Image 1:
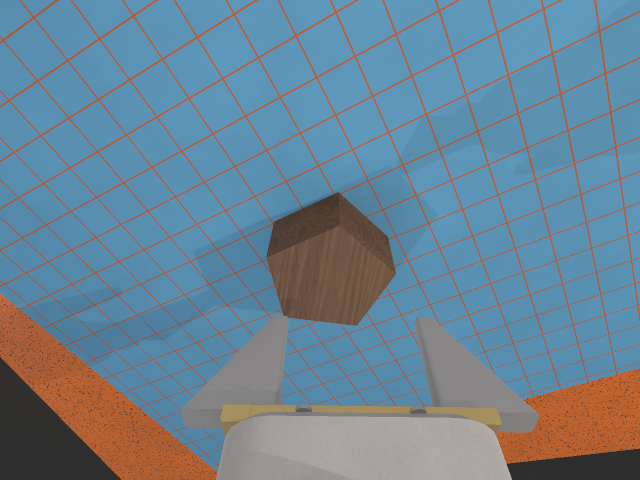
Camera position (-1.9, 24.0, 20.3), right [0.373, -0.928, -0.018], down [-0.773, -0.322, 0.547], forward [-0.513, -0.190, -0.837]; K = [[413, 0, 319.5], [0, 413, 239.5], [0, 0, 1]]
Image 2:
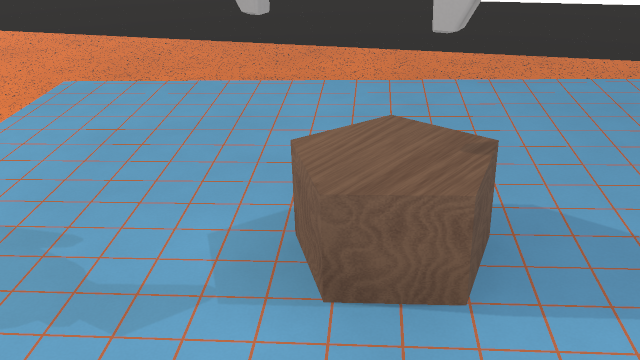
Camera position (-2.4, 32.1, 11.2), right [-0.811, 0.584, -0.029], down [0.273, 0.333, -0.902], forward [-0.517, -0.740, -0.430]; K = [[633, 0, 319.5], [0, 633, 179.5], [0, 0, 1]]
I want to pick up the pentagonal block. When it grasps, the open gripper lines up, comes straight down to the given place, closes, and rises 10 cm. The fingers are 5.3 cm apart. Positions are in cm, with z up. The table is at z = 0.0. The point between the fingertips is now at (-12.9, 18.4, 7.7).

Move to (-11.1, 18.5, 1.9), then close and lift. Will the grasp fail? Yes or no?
Yes

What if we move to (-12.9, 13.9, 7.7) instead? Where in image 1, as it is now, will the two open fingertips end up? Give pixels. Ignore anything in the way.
(383, 349) and (505, 350)

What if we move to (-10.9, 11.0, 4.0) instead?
(446, 282) and (552, 283)

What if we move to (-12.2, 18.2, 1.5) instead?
(305, 230) and (405, 230)

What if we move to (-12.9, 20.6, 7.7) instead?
(237, 304) and (367, 305)

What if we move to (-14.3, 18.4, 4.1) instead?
(284, 288) and (388, 289)

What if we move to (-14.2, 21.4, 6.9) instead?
(215, 308) and (336, 309)

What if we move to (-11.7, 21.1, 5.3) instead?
(243, 246) and (364, 246)

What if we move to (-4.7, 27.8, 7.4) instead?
(71, 20) and (258, 19)
